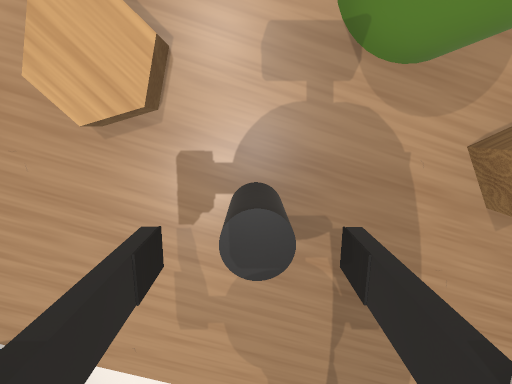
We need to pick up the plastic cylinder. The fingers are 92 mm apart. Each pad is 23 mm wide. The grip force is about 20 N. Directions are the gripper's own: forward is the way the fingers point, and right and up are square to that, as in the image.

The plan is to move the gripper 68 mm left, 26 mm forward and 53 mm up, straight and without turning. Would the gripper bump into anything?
Yes

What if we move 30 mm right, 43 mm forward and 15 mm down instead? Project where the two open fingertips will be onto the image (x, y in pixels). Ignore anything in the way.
(229, 241) and (365, 241)

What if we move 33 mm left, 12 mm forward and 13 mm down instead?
(112, 259) and (275, 260)

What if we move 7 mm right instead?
(176, 246) and (354, 246)

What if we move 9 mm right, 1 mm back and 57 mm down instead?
(185, 343) and (351, 343)

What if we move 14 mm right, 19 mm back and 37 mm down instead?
(184, 334) and (377, 334)

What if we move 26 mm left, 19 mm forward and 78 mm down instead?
(138, 349) and (283, 349)
